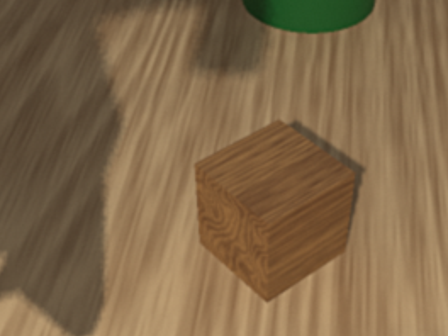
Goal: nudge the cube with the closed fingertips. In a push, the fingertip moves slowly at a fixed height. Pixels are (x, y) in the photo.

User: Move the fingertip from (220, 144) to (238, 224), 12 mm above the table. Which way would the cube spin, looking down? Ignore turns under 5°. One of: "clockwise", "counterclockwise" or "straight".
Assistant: counterclockwise
